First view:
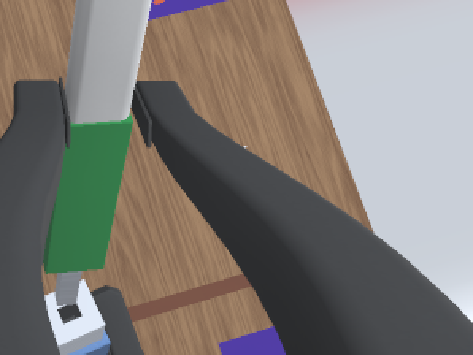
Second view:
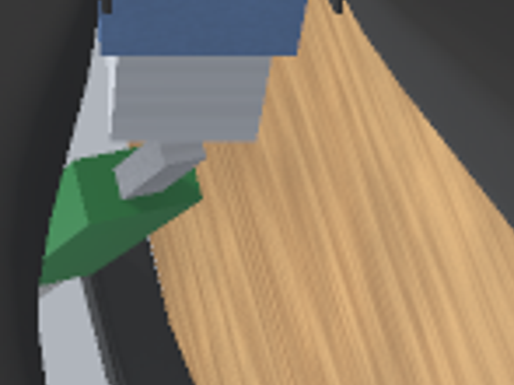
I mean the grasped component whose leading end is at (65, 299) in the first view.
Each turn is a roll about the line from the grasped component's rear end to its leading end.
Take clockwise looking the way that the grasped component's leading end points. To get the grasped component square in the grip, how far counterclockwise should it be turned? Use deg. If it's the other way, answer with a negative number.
-8
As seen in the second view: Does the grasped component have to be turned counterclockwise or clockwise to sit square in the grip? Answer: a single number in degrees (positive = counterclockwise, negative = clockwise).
8
